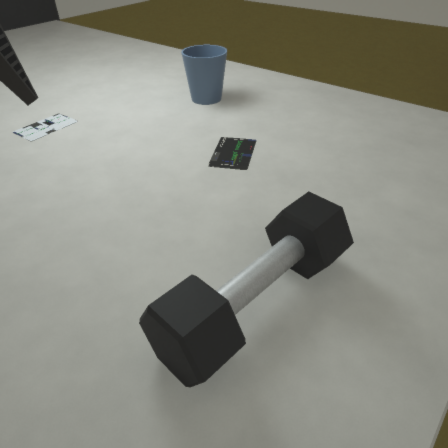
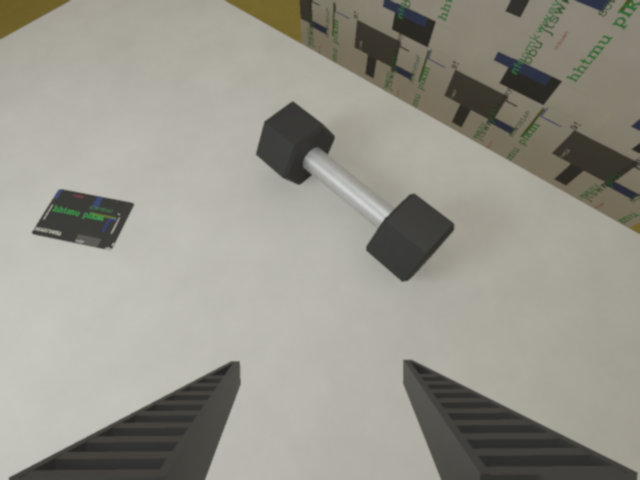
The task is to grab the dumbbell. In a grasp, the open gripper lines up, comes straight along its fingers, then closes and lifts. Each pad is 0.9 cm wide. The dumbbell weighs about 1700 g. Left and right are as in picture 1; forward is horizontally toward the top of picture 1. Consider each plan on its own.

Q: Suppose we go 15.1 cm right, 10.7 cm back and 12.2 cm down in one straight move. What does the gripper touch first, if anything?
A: The dumbbell

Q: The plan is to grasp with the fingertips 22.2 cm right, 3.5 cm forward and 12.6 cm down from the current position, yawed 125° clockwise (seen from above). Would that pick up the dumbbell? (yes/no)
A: no

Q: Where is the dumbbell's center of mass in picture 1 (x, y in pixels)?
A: [256, 277]
